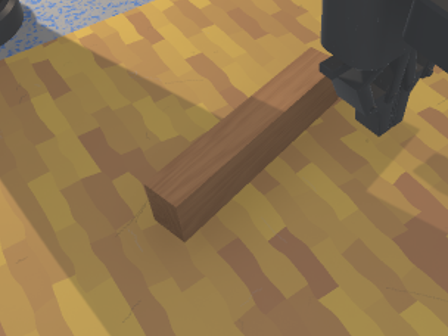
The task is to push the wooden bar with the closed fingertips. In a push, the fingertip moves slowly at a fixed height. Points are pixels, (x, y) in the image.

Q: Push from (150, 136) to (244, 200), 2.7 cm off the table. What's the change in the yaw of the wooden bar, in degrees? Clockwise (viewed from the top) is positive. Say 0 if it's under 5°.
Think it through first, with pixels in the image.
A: In the image, it goes mostly right.
The center of mass is at (253, 136). Projected to the push's height, it's at (252, 122).
The push's line passes below the center of mass.
Pushing right, below the center of mass, turns it counterclockwise.
Answer: -39
